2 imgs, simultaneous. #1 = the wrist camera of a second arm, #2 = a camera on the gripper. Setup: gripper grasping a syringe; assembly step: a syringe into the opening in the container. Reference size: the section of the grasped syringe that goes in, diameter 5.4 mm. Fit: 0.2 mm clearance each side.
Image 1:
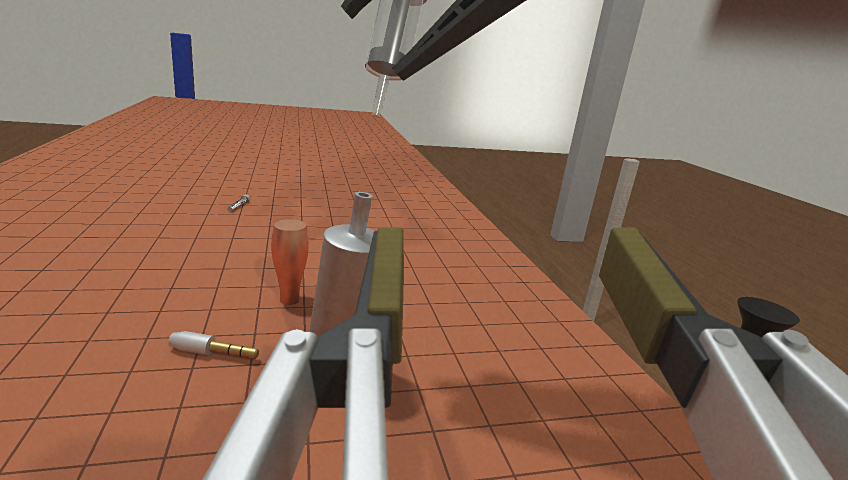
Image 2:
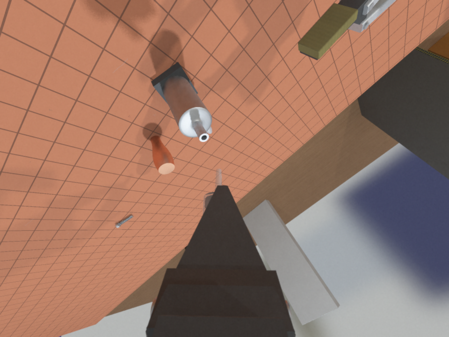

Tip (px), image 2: (218,170)
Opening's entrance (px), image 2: (204,137)
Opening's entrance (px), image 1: (363,194)
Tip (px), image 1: (375,116)
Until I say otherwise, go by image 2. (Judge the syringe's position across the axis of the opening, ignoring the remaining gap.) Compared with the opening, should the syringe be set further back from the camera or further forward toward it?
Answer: Further forward
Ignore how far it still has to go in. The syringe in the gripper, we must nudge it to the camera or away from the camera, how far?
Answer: To the camera, 1.8 mm.
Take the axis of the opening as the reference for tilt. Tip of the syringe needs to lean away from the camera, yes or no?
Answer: Yes
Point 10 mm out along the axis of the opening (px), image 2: (207,144)
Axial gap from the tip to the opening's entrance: 40.3 mm
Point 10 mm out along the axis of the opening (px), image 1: (367,176)
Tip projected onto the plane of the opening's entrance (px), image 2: (202,140)
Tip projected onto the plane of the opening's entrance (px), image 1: (362,192)
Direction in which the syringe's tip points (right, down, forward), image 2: [0.02, -0.87, 0.50]
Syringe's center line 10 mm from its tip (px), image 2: (218,181)
